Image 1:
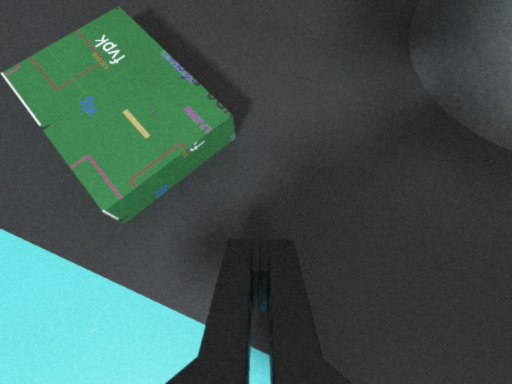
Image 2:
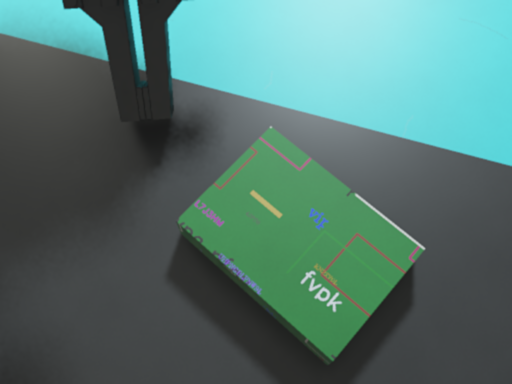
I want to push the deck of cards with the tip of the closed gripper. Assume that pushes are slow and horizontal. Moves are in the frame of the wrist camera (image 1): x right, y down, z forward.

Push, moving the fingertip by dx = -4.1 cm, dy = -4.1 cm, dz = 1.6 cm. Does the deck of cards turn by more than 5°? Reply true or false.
false
